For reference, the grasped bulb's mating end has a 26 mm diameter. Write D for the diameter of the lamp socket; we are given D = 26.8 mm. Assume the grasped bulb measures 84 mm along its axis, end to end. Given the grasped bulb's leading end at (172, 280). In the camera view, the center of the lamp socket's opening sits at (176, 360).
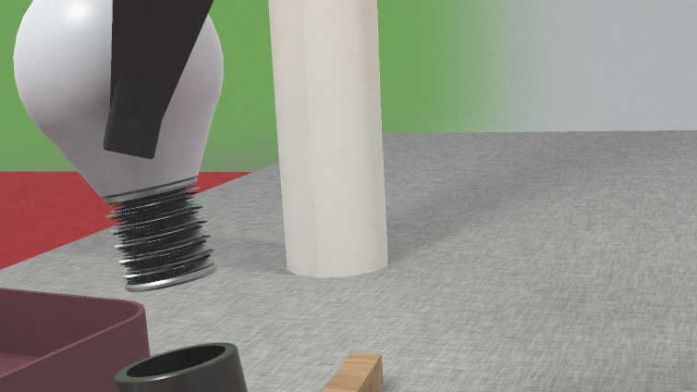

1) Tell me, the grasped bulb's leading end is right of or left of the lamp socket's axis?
Right
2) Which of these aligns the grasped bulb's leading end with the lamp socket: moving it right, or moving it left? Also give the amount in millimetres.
Left, 4.0 mm
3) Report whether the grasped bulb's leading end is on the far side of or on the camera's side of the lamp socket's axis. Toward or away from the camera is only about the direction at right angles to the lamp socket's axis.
Far side
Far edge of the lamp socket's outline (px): (174, 351)
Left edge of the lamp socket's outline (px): (126, 373)
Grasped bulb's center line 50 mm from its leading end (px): (127, 95)
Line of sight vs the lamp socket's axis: 79°
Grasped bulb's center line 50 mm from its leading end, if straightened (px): (127, 95)
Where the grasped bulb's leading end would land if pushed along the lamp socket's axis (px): (190, 354)
